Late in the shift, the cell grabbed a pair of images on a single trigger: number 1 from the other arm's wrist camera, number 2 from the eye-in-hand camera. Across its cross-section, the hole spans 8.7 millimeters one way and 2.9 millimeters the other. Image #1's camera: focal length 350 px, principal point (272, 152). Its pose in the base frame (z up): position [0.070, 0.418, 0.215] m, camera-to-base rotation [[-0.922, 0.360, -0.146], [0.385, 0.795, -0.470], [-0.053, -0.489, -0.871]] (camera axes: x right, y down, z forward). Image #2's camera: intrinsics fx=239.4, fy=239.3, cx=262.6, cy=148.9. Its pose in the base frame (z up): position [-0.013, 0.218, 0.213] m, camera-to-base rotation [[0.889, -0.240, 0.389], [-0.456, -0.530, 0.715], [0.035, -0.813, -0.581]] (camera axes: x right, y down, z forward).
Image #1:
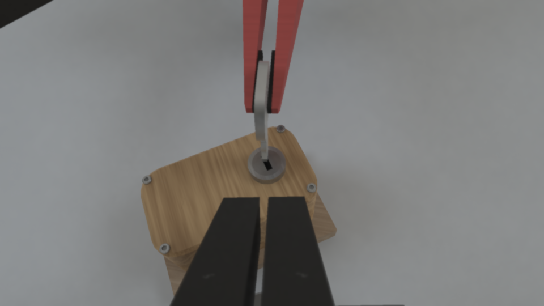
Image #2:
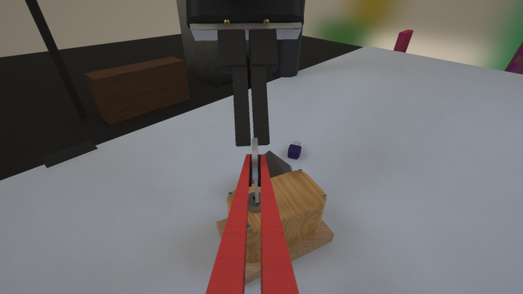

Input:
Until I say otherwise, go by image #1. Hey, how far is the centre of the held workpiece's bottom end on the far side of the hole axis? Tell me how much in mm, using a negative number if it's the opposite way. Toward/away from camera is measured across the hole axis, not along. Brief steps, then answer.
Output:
Image #1: tip at (265, 159), hole at (266, 162)
Image #2: tip at (257, 201), hole at (256, 200)
Let g be the gap along the axis, d the offset away from image #1's camera, and s the offset to the right in image #1
s ≈ -0.5 mm
In image #1 it looks 1.7 mm out along the axis: 0.47 g + 0.88 d = 1.7
In image #2 it looks -1.0 mm out along the axis: 0.67 g - 0.72 d - 0.15 s = -1.0
Solving: g = 0.3 mm, d = 1.8 mm
Answer: 1.8
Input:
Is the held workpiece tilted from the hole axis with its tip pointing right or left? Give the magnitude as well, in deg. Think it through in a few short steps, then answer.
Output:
Tip at (265, 159)
50 mm back along its center line: (262, 93)
If it were straight, that would be at (255, 95)
The difference has a component of 7.2 px right
At about 2.7 px/mm, that's 7.2 / 2.7 = 2.7 mm
Its top leans asin(2.7 / 50) = 3° that way, so its tip points left
Answer: 3° left
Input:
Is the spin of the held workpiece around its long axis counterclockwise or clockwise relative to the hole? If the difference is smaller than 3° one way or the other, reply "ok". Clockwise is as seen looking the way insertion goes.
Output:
clockwise
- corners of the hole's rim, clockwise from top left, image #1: (260, 156), (265, 154), (272, 168), (267, 170)
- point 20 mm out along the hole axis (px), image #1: (263, 141)
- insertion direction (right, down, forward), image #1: [0.05, 0.49, 0.87]
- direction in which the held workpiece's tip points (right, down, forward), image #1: [0.00, 0.51, 0.86]
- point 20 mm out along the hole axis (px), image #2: (256, 182)
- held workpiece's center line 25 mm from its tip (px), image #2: (256, 179)
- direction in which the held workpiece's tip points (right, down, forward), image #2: [0.01, 0.80, 0.60]
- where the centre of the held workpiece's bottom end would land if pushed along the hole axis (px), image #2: (257, 201)
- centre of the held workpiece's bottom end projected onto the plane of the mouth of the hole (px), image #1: (265, 159)
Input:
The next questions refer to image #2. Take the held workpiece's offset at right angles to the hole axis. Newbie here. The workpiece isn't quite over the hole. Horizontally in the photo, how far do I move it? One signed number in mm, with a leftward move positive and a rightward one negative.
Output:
+0.9 mm
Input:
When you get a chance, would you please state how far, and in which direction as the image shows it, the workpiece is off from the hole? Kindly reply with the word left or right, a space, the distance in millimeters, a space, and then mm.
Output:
right 0.9 mm
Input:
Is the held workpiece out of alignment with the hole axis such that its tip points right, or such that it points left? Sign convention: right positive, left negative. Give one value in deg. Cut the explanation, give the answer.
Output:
3
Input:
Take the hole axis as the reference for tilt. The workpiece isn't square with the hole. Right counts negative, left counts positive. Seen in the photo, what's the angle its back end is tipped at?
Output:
3°
